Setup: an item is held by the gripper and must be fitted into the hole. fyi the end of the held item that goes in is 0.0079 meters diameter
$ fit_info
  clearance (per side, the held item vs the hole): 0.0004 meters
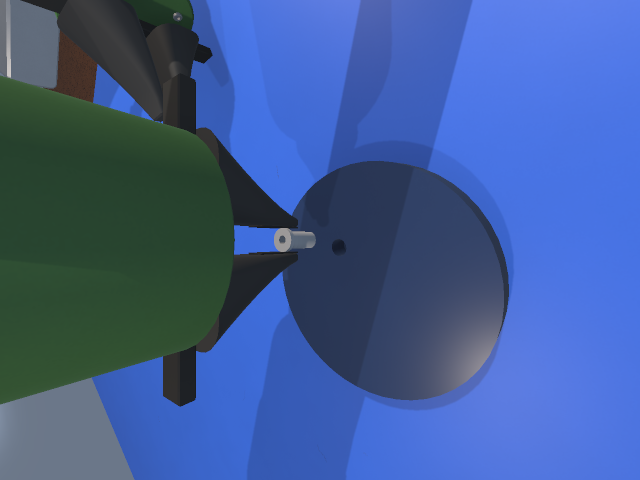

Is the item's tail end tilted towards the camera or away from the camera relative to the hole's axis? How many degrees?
2.0° towards

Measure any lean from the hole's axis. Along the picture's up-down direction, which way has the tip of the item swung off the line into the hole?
Downward

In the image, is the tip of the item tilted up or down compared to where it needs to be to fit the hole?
down

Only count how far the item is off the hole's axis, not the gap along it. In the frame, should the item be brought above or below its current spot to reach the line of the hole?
Below

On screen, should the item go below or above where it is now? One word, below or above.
below

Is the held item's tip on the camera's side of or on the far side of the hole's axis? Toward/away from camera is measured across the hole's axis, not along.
Far side

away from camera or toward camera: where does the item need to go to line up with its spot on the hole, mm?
toward camera, 7 mm

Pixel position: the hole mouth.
(338, 247)

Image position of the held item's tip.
(309, 239)

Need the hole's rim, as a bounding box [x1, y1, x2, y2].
[331, 239, 346, 256]

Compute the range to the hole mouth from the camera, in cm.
15.5 cm

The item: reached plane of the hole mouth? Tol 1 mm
No

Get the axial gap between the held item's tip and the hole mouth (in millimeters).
12

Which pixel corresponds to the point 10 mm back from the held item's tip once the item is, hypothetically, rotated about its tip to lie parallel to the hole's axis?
(295, 242)

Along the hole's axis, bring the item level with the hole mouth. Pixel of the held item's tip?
(324, 236)

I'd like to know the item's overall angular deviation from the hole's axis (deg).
7.7
